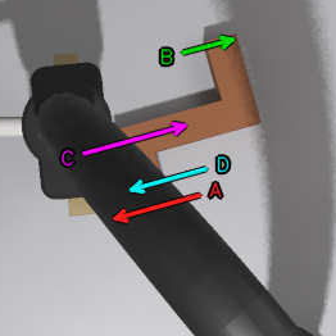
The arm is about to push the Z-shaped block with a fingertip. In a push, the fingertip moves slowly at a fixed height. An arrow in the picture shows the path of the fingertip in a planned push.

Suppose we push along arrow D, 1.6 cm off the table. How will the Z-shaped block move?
It slides, and turns clockwise by about 15° (seen from above).

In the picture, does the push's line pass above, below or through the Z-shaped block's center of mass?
Below it

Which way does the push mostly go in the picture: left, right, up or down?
left

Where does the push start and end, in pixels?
From (205, 169) to (131, 189)
